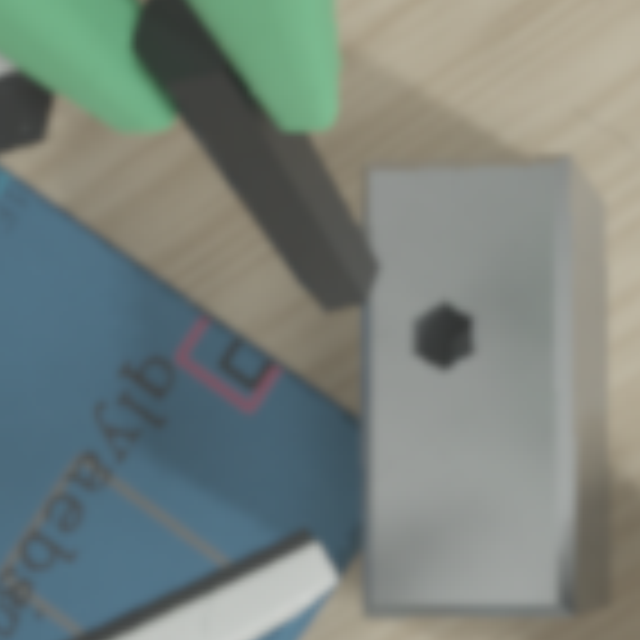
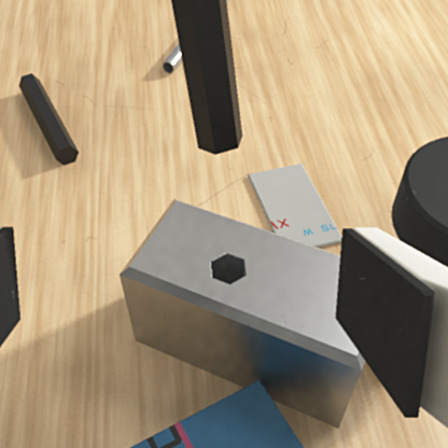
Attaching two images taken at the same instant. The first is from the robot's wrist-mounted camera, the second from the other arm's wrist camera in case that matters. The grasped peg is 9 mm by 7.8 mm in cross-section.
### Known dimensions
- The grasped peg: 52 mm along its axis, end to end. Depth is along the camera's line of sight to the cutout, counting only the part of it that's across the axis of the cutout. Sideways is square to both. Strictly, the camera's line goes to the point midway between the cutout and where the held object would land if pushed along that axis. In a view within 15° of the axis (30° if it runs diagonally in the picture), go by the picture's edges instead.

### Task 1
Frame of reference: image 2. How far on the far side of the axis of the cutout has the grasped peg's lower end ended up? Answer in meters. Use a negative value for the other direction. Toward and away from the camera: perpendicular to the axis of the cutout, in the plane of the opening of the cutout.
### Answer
0.000
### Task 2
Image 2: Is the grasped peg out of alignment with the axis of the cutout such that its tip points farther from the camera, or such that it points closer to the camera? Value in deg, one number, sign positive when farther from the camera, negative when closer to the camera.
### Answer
-9
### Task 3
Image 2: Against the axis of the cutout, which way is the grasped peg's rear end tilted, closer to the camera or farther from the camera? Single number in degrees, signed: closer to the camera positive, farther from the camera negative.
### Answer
-9
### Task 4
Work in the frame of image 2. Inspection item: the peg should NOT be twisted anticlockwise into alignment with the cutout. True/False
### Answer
False
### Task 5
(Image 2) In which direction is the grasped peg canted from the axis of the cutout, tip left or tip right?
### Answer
right
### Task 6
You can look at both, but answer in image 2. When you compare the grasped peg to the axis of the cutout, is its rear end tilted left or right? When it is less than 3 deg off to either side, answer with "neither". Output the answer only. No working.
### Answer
left
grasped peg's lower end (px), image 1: [340, 275]
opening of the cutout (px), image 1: [443, 335]
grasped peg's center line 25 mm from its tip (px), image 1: [279, 179]
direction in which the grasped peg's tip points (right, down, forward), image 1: [0.02, 0.23, 0.97]
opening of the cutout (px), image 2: [228, 268]
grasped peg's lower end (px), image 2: [220, 141]
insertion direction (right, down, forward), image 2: [0.02, 0.62, 0.78]
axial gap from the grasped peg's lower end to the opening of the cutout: 0.040 m
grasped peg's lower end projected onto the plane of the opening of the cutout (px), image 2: [221, 269]
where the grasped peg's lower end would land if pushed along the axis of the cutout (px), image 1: [436, 326]
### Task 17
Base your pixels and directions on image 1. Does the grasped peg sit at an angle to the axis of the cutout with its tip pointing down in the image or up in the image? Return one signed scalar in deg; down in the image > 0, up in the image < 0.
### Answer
12
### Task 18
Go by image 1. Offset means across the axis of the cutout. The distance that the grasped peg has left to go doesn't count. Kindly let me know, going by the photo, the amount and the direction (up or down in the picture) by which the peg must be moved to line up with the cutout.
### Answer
Down, 1 mm
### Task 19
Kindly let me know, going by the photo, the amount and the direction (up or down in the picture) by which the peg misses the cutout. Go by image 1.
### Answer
Up, 1 mm
